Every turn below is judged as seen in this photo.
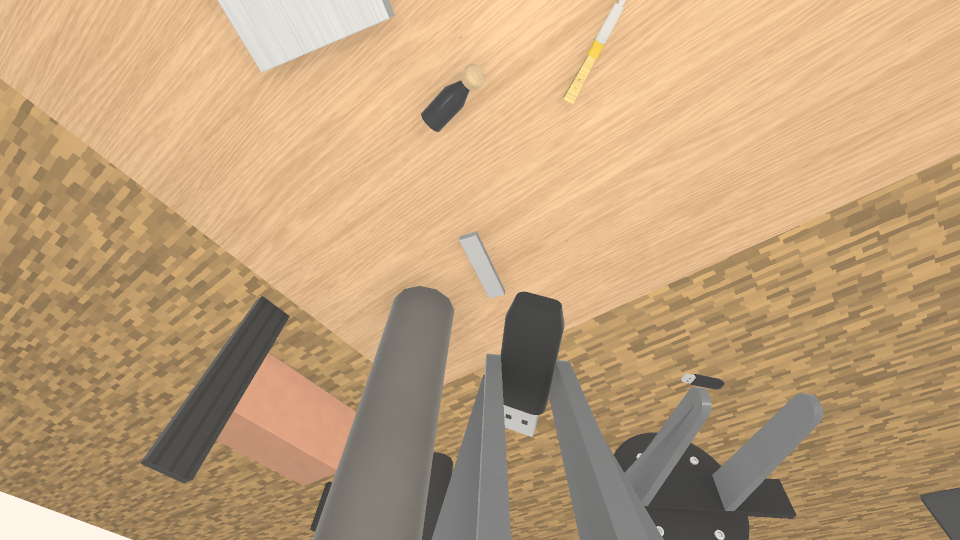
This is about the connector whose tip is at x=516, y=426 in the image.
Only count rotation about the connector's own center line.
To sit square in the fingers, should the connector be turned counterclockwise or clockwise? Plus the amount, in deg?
Counterclockwise, 18 deg
